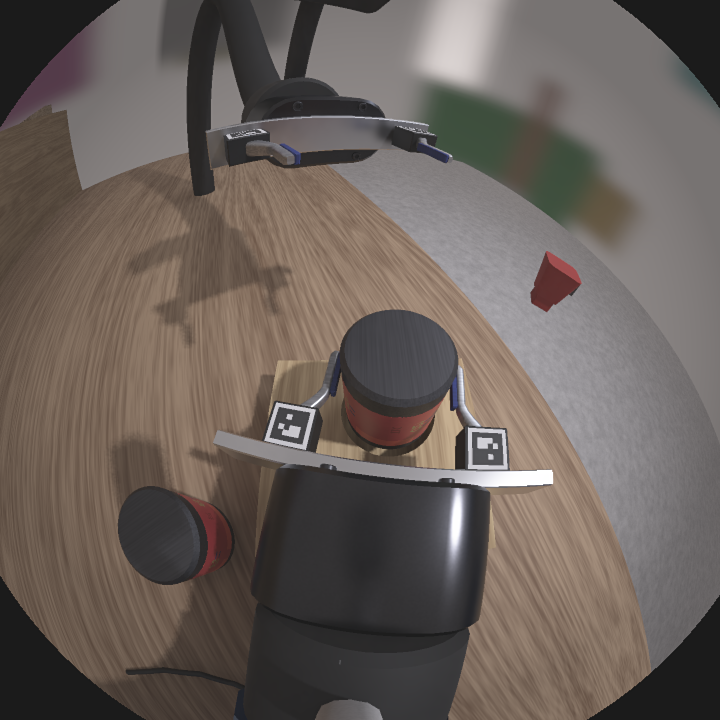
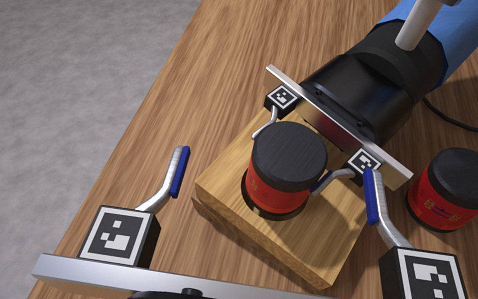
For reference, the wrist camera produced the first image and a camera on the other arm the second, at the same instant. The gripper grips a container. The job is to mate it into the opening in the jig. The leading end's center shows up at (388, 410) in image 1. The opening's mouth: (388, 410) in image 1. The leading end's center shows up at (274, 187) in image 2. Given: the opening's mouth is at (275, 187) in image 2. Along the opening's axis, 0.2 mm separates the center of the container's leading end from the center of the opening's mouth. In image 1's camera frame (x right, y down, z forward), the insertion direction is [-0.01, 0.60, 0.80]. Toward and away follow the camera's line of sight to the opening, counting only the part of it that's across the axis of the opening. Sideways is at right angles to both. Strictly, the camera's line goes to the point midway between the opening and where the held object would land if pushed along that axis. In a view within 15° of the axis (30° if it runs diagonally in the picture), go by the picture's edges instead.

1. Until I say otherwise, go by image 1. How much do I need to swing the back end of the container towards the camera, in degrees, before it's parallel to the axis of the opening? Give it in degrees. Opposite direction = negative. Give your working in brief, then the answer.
If it were straight, the container would be seen about 25° from end-on
It's seen about 25° from end-on
Its back end leans 25 - 25 = 0°
So: 0
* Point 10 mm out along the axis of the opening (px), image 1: (390, 402)
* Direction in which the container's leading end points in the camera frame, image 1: [-0.01, 0.60, 0.80]
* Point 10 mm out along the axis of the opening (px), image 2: (277, 181)
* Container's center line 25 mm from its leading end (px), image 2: (281, 172)
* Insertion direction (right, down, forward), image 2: [-0.08, 0.51, 0.85]
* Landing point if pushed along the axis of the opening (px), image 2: (274, 187)
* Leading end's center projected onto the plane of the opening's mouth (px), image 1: (388, 410)
